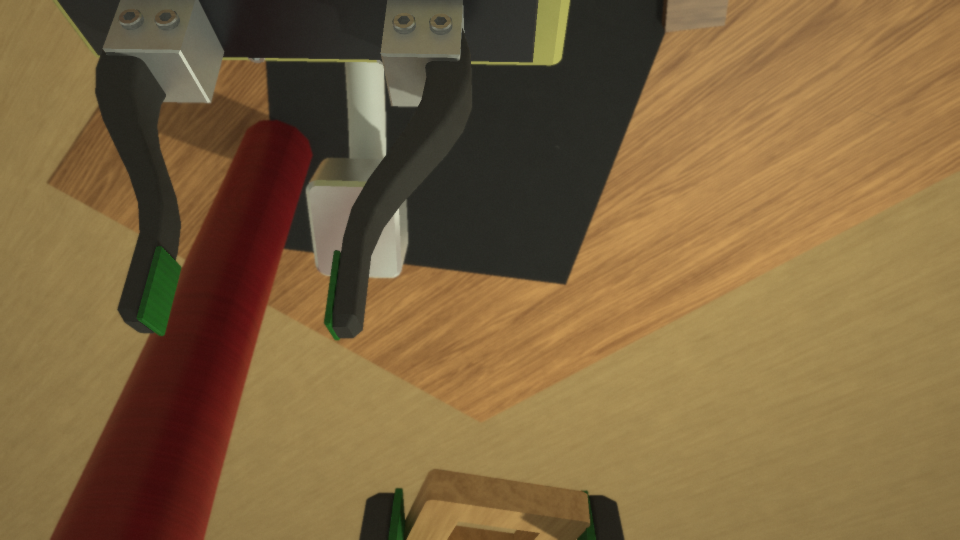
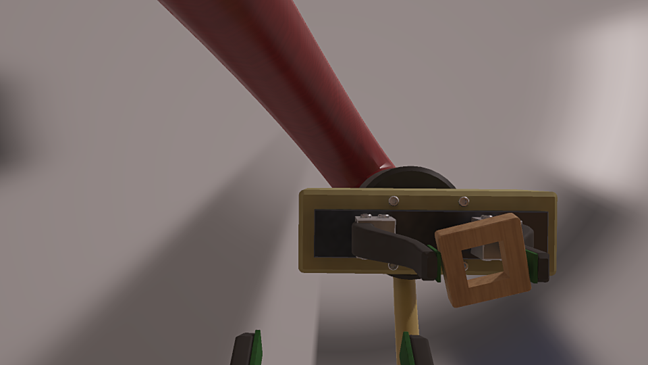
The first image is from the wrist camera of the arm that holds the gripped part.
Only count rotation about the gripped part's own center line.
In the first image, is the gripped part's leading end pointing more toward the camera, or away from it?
away
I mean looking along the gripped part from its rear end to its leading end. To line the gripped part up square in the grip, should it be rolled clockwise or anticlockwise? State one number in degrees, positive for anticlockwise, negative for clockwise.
15
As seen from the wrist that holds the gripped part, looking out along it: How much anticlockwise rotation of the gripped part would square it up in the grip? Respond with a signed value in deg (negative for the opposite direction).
15
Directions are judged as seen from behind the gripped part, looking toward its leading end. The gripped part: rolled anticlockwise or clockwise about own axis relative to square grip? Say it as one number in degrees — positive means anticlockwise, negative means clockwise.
-15
